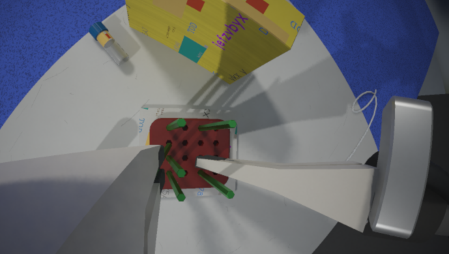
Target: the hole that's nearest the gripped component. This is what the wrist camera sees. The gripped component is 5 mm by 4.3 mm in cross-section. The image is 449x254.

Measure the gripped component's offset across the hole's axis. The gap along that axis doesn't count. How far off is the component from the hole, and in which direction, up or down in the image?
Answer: 1.7 mm down
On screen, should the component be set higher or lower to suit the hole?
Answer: higher
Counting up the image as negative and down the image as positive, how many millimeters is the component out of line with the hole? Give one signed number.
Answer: +1.7 mm
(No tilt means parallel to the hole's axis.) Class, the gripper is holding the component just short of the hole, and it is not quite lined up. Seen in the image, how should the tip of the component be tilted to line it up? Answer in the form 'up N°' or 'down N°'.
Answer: down 9°
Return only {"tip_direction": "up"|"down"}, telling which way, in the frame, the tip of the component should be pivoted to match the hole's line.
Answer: {"tip_direction": "down"}
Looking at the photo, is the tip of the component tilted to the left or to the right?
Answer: To the right.
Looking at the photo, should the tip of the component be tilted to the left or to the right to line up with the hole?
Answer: To the left.
